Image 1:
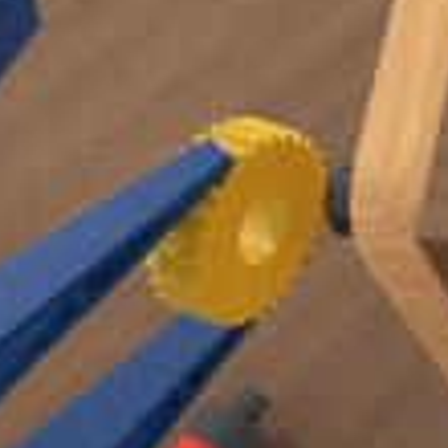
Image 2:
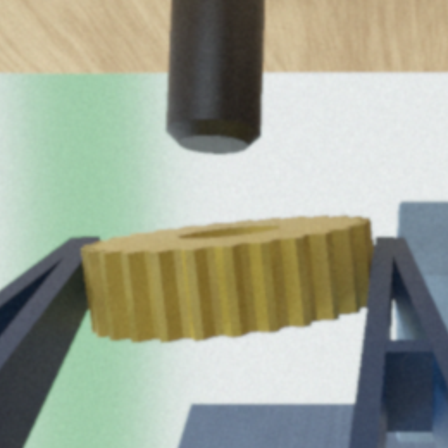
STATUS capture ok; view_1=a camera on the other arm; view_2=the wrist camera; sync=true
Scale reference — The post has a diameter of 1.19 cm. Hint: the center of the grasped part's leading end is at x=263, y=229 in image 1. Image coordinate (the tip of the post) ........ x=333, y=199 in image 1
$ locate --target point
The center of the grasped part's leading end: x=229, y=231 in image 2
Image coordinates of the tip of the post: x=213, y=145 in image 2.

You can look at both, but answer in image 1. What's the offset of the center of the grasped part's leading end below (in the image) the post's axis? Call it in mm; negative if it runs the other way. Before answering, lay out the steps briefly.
Leading end at x=263, y=229, post at x=333, y=199
Gap along the axis ≈ 11.9 mm
Pushed straight on, it lands at x=332, y=232
Its miss has a component of 33.6 px down in the image
Scale that way ≈ 6.09 px/mm
Offset = 33.6 / 6.09 = 5.5 mm
=> +5.5
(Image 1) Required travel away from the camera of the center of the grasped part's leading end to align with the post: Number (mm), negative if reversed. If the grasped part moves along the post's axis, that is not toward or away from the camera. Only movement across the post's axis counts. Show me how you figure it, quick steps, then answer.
Image 1: leading end at x=263, y=229, post at x=333, y=199
Image 2: leading end at x=229, y=231, post at x=213, y=145
Let g be the gap along the axis, d the offset away from image 1's camera, and s the offset downward in image 1
s ≈ 5.5 mm
In image 1 it looks 10.8 mm out along the axis: 0.94 g - 0.35 d = 10.8
In image 2 it looks 2.2 mm across the axis (right is positive): 0.98 d + 0.22 s = 2.2
Solving: g = 11.9 mm, d = 1.0 mm
=> -1.0
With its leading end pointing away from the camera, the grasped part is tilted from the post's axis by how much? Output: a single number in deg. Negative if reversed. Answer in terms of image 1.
-12
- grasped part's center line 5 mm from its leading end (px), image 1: x=239, y=220
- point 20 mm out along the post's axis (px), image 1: x=217, y=193
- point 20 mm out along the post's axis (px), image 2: x=207, y=305
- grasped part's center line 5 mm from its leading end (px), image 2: x=234, y=273
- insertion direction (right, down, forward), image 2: [0.00, -0.98, 0.18]
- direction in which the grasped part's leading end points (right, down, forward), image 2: [-0.09, -0.99, -0.13]
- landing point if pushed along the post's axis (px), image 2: x=232, y=135
